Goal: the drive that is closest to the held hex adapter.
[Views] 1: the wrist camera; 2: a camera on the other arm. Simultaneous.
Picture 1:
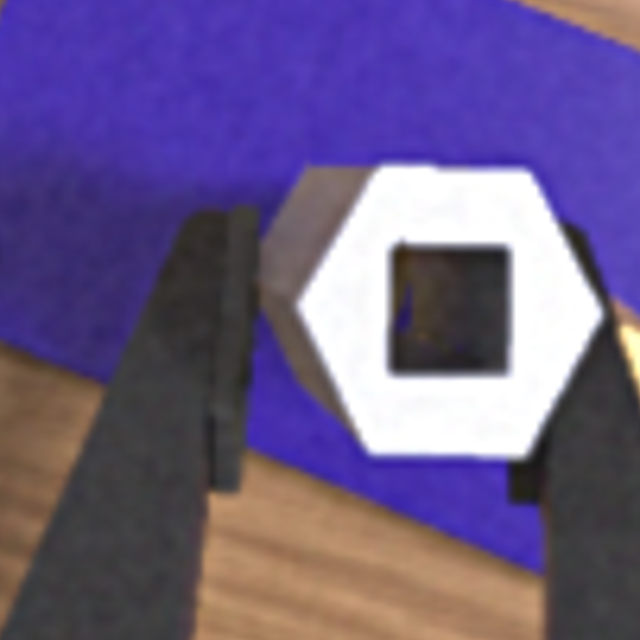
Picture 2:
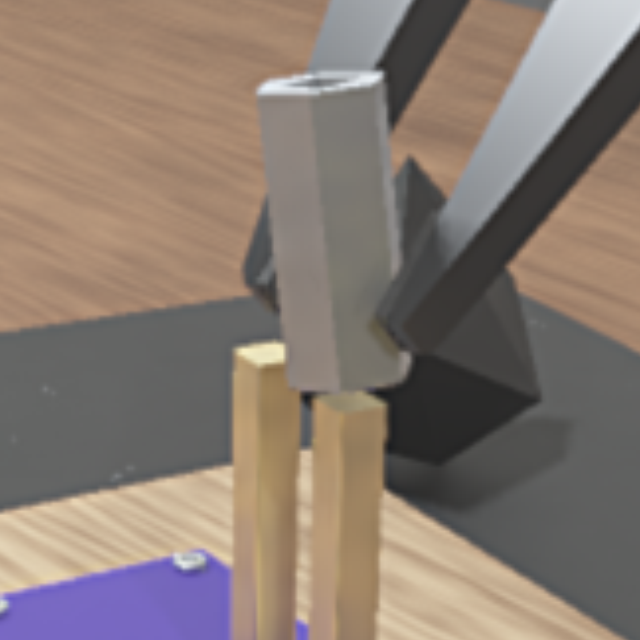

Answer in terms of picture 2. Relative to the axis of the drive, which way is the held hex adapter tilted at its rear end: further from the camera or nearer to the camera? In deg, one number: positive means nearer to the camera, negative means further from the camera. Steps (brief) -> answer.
If it were straight, the held hex adapter would be seen about 70° from end-on
It's seen about 75° from end-on
Its rear end leans 75 - 70 = 5° further from the camera, so its leading end points nearer to the camera
Answer: -5
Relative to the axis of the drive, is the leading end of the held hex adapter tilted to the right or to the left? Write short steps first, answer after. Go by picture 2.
Leading end at (350, 377)
30 mm back along its center line: (324, 123)
If it were straight, that would be at (357, 126)
The difference has a component of 33.5 px to the left
At about 8.86 px/mm, that's 33.5 / 8.86 = 3.8 mm
Its rear end leans asin(3.8 / 30) = 7° that way, so its leading end points to the right
Answer: right
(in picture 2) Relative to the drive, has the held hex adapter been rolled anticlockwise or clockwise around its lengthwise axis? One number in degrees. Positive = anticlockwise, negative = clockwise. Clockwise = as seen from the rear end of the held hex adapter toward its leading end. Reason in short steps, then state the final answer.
Across its leading end, its midline runs from (302, 371) to (399, 382)
Matched to the drive, that would run from (318, 366) to (383, 388)
So it's rolled about 20° anticlockwise
Answer: 20
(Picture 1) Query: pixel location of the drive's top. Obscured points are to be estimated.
(362, 271)
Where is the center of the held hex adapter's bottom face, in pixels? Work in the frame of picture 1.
(361, 274)
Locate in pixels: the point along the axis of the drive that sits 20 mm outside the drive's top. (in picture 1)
(355, 291)
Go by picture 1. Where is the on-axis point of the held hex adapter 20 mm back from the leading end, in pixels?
(407, 292)
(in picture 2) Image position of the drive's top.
(349, 401)
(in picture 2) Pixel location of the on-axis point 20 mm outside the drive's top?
(354, 237)
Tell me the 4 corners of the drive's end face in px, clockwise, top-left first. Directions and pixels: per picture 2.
(312, 397), (357, 388), (387, 405), (341, 414)
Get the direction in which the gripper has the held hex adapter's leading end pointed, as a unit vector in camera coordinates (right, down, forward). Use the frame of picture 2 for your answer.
[0.09, 0.95, 0.28]
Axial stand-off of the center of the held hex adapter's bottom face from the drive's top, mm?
3.0 mm
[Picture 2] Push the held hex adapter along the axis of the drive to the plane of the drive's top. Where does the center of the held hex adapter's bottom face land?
(349, 401)
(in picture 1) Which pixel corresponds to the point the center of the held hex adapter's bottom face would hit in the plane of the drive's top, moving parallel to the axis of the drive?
(362, 271)
